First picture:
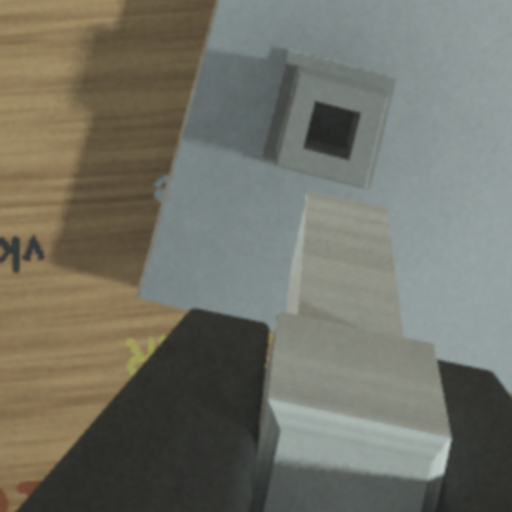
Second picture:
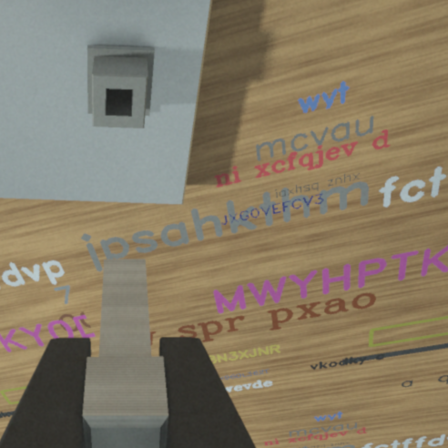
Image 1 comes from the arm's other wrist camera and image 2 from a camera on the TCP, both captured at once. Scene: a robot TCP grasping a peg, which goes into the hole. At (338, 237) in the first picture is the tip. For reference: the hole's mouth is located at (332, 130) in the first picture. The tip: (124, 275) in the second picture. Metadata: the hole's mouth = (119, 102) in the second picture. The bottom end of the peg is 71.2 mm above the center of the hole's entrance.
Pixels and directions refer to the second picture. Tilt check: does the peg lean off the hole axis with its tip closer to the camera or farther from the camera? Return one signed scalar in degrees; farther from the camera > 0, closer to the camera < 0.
+8
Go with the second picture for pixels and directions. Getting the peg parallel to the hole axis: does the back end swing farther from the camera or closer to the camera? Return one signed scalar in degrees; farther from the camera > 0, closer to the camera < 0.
+8
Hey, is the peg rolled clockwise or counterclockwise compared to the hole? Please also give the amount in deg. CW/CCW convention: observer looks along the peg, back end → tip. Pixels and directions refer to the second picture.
counterclockwise, 3°
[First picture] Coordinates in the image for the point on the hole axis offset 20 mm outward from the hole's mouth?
(337, 151)
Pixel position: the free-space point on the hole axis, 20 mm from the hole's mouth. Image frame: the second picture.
(117, 138)
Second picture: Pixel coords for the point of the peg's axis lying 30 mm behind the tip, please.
(125, 393)
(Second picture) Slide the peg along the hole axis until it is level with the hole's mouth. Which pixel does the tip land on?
(127, 103)
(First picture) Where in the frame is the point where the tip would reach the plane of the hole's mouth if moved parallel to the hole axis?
(318, 126)
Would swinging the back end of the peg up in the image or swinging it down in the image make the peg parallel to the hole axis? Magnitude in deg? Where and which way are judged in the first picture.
up, 8°
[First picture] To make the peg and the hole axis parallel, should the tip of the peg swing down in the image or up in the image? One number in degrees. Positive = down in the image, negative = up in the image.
+8
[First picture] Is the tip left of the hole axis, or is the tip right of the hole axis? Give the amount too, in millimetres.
left, 2.2 mm
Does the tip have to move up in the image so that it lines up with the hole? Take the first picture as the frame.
no
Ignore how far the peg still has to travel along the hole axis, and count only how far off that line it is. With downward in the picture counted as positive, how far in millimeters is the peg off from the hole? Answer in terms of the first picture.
-0.6 mm
